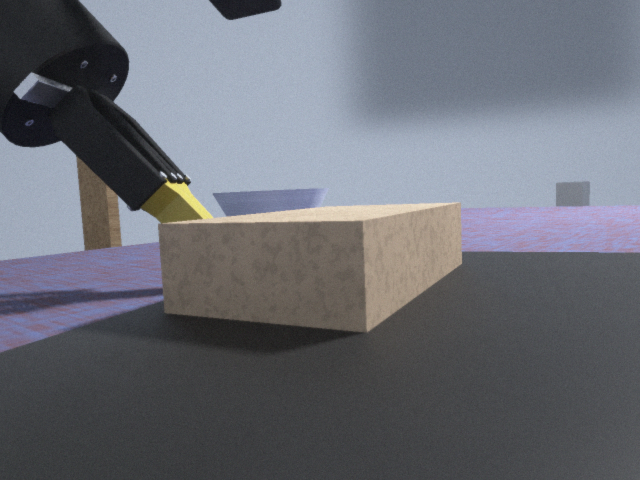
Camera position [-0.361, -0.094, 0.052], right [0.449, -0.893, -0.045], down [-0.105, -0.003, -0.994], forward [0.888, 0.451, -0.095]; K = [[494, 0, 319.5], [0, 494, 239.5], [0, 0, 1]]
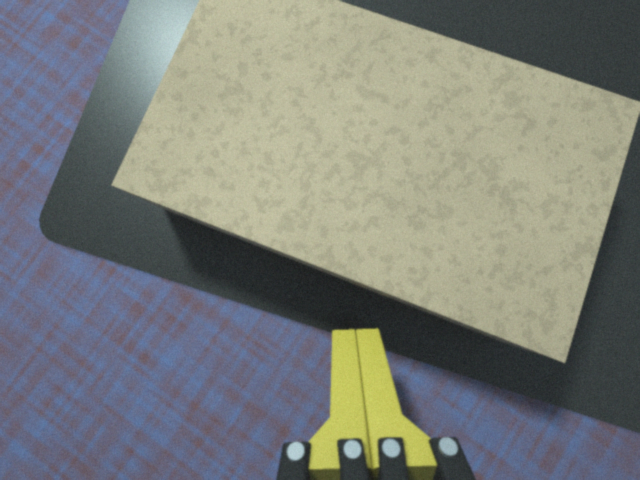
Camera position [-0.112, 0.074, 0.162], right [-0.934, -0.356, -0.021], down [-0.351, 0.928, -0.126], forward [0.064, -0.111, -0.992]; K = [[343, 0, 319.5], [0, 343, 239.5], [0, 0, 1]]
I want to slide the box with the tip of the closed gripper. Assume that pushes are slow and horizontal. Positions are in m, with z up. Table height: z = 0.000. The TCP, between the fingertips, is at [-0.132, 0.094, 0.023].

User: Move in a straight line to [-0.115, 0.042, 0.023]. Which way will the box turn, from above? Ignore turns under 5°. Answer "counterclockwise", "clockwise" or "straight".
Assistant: straight
